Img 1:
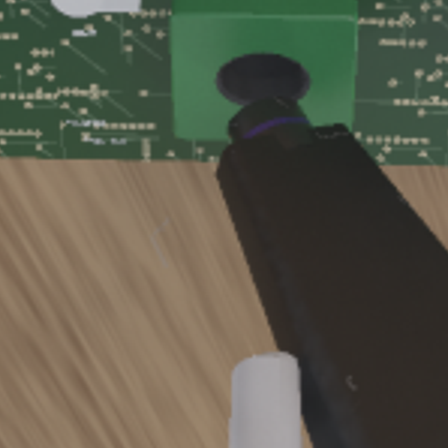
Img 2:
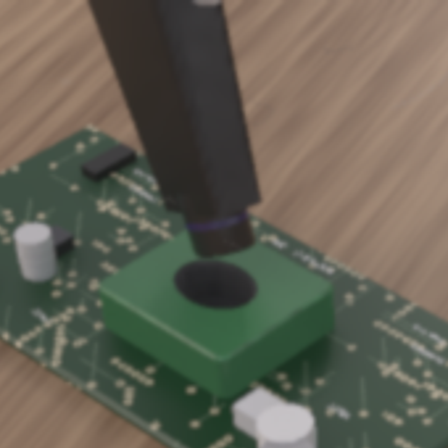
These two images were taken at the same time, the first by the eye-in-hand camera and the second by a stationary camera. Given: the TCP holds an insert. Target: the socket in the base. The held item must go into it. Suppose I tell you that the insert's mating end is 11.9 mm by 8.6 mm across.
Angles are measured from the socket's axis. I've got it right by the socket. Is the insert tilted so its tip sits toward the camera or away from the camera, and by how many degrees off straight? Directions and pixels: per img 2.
Tip toward the camera, 25°
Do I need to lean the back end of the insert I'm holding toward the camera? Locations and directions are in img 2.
Yes.
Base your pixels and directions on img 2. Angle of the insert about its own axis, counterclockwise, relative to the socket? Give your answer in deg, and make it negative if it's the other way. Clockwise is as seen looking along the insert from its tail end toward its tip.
-14
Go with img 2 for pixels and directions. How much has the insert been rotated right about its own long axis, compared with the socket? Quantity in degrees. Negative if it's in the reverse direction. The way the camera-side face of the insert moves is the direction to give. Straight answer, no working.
-14
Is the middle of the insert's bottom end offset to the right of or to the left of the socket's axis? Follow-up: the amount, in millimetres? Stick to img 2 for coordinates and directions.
Right, 2.0 mm
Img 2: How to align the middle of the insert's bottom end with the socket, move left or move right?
Left
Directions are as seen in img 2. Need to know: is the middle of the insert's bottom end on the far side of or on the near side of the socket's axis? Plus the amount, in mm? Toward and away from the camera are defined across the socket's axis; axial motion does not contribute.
Far side, 1.7 mm
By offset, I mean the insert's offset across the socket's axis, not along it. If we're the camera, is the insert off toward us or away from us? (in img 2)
away from us
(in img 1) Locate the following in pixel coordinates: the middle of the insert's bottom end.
(263, 118)
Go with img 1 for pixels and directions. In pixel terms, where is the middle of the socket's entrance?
(263, 81)
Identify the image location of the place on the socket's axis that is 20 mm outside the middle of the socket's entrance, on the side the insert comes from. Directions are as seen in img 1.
(263, 184)
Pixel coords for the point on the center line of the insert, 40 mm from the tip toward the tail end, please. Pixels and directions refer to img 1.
(409, 372)
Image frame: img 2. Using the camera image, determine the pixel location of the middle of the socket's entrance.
(215, 284)
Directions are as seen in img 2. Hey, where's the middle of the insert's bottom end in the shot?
(225, 248)
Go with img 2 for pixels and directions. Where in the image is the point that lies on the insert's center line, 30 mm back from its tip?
(164, 35)
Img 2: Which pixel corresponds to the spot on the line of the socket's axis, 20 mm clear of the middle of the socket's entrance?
(200, 164)
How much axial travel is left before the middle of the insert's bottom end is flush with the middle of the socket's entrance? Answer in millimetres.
4.7 mm
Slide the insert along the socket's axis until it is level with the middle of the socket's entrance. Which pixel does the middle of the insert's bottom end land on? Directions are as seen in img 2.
(228, 275)
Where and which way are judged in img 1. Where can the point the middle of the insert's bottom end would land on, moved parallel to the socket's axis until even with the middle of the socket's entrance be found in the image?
(263, 95)
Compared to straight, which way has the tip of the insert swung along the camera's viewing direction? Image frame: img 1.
Toward the camera
